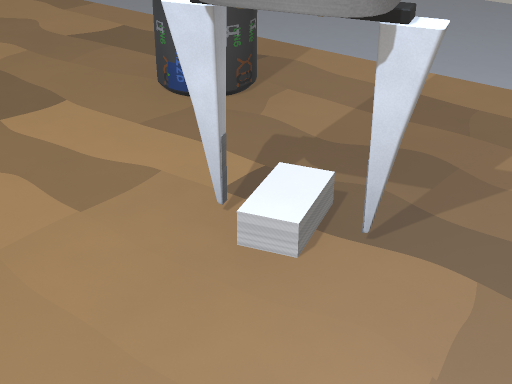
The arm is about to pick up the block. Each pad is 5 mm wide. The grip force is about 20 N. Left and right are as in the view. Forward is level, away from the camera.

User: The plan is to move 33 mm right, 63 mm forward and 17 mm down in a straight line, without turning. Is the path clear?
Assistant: No.
